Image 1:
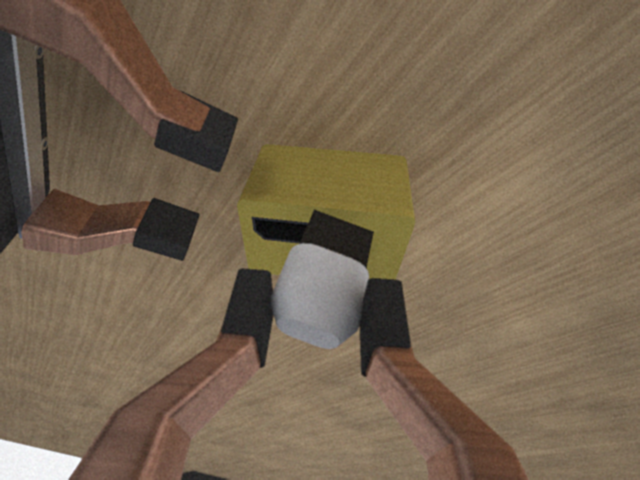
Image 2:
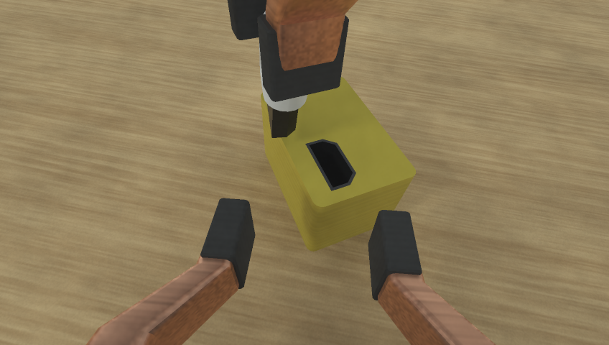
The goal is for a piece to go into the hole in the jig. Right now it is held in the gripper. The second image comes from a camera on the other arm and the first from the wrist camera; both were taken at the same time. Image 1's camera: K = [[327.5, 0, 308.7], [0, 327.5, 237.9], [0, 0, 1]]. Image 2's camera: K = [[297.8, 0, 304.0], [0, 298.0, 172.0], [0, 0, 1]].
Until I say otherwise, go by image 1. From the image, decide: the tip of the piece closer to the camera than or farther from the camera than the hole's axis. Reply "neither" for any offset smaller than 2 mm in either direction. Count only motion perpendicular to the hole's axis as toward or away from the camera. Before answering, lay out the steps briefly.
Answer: Image 1: tip at (339, 228), hole at (283, 231)
Image 2: tip at (280, 115), hole at (332, 161)
Let g be the gap along the axis, d the offset away from image 1's camera, and s the offset to the right in image 1
s ≈ 20.7 mm
In image 1 it looks -5.7 mm out along the axis: 0.72 g + 0.69 d - 0.08 s = -5.7
In image 2 it looks -23.6 mm across the axis (right is positive): 0.88 d - 0.48 s = -23.6
Solving: g = 9.3 mm, d = -15.5 mm
=> Closer

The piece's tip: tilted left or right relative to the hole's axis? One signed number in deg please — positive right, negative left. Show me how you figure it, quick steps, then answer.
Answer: Tip at (339, 228)
30 mm back along its center line: (318, 299)
If it were straight, that would be at (333, 301)
The difference has a component of 15.2 px left
At about 3.49 px/mm, that's 15.2 / 3.49 = 4.4 mm
Its tail end leans asin(4.4 / 30) = 8° that way, so its tip points right
=> 8

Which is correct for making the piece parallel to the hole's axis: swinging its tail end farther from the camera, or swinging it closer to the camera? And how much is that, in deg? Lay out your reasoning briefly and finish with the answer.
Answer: Tip at (339, 228)
30 mm back along its center line: (318, 299)
If it were straight, that would be at (333, 301)
The difference has a component of 1.2 px farther from the camera
At about 1.96 px/mm, that's 1.2 / 1.96 = 0.6 mm
Its tail end leans asin(0.6 / 30) = 1° that way, so its tip points closer to the camera
=> Closer, 1°

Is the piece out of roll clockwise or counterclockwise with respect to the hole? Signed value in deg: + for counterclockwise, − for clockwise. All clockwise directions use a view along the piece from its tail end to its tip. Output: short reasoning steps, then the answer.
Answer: Across its tip, its midline runs from (310, 218) to (369, 239)
Matched to the hole, that would run from (310, 222) to (370, 235)
So it's rolled about 12° clockwise
=> -12
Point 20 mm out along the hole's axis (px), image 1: (272, 270)
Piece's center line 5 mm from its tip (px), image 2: (281, 106)
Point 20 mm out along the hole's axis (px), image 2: (339, 124)
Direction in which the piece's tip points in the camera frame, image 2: [-0.11, 0.48, 0.87]
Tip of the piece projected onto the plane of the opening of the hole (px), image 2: (280, 131)
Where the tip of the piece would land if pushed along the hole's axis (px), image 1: (341, 211)

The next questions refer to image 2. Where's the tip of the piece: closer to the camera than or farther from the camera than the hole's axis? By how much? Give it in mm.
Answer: Farther, 14.0 mm
